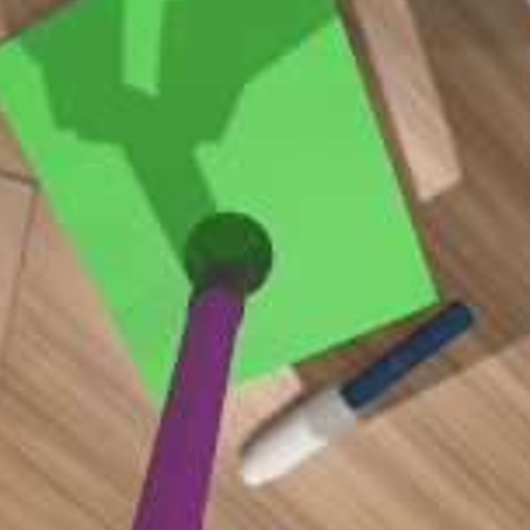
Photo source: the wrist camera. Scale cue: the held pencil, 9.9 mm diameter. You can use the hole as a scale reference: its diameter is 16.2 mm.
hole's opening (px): (227, 257)
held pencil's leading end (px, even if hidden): (220, 285)
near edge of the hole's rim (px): (231, 211)
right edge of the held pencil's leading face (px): (242, 286)
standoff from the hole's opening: 1 mm
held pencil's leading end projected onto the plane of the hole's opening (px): (221, 283)
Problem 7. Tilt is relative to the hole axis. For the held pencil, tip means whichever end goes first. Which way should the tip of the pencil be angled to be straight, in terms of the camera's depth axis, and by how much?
Away from the camera, 5.5°
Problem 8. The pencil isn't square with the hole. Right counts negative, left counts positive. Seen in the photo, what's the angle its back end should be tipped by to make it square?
-3.4°
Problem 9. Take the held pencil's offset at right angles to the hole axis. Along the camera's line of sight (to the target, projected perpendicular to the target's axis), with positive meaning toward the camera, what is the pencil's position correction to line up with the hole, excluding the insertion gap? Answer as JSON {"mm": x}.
{"mm": 5}
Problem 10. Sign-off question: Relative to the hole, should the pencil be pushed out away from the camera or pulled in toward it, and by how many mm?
In toward the camera, 5 mm
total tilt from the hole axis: 6.4°
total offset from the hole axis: 5 mm
